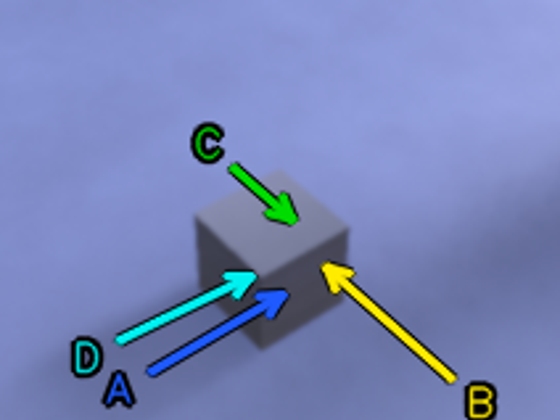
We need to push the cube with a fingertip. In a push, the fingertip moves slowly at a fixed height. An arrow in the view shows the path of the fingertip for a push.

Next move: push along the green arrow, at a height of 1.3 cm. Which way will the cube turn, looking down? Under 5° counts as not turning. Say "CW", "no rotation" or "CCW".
CW
